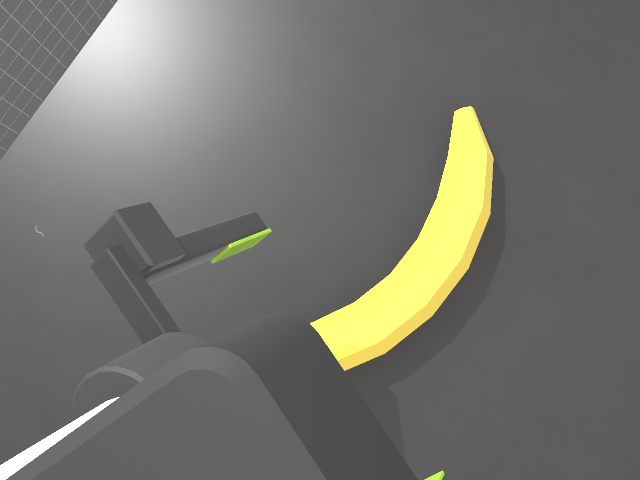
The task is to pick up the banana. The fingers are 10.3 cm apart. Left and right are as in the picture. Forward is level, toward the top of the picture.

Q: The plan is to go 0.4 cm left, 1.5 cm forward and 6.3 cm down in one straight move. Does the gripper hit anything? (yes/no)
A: no
